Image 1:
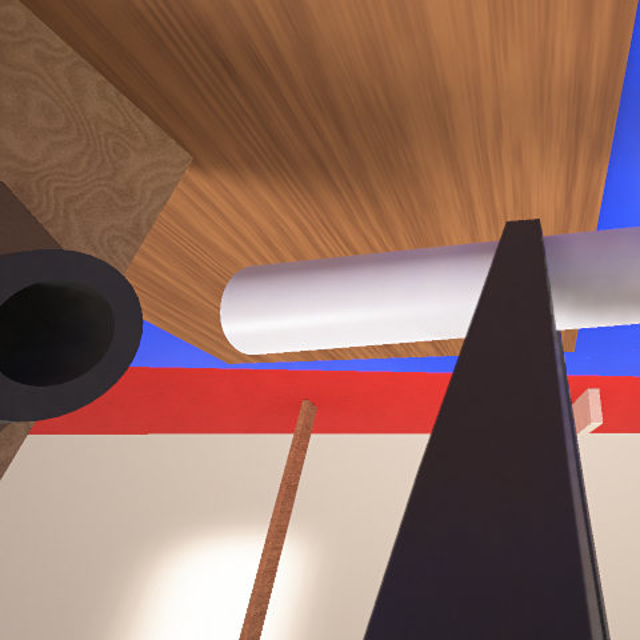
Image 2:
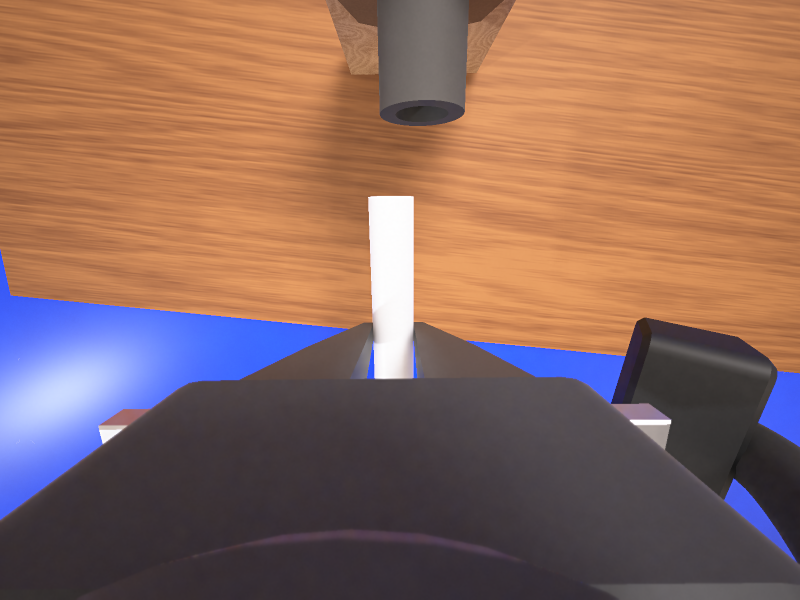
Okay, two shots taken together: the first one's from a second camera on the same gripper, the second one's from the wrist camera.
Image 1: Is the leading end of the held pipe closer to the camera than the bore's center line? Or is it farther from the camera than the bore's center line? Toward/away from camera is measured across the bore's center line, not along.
Farther

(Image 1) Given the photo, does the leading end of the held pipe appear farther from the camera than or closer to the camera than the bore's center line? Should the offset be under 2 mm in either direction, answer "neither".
Farther

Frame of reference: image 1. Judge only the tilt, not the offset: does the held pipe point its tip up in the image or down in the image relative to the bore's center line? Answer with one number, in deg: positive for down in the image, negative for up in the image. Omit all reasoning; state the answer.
0
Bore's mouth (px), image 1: [58, 331]
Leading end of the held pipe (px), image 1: [257, 309]
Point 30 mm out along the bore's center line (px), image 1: [232, 315]
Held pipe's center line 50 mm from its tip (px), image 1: [527, 284]
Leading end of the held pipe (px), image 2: [390, 197]
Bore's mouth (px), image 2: [421, 114]
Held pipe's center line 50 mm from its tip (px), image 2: [393, 329]
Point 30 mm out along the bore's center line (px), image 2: [421, 213]
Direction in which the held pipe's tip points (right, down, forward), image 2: [-0.01, -0.96, -0.26]
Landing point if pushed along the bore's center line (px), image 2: [389, 120]
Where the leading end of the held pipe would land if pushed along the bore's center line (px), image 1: [137, 320]
